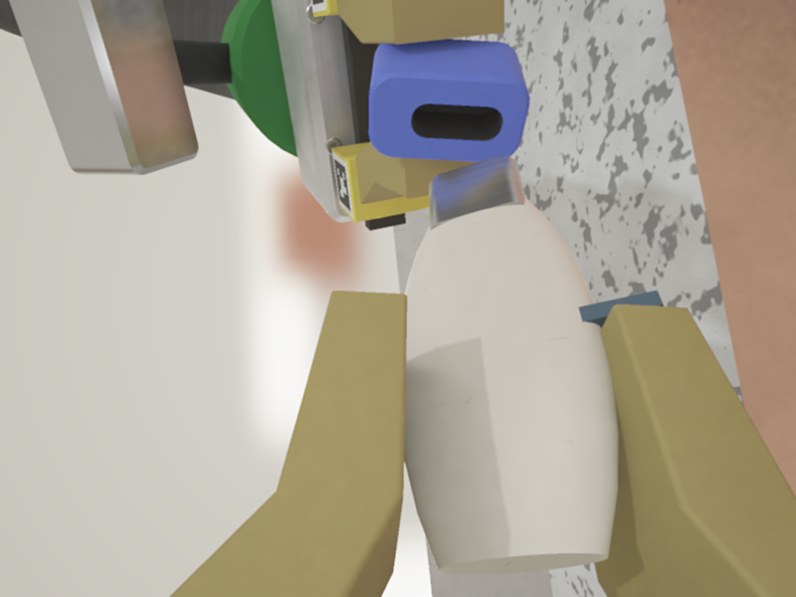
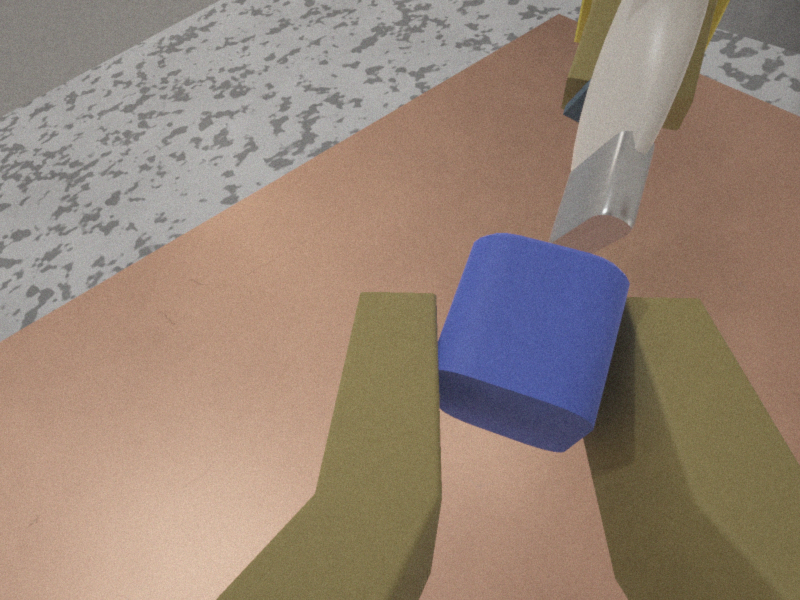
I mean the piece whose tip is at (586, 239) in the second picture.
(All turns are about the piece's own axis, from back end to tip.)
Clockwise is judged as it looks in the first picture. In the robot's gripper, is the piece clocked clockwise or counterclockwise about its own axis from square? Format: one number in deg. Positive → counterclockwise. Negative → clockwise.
23.7

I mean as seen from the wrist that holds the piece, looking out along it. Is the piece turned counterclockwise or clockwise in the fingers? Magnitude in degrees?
Counterclockwise, 23.7°

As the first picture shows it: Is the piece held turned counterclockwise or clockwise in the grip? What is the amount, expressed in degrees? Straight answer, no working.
Counterclockwise, 23.7°

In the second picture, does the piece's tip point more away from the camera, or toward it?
Toward

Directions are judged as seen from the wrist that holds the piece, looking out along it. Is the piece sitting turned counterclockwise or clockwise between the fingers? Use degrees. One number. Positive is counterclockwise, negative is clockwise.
23.7
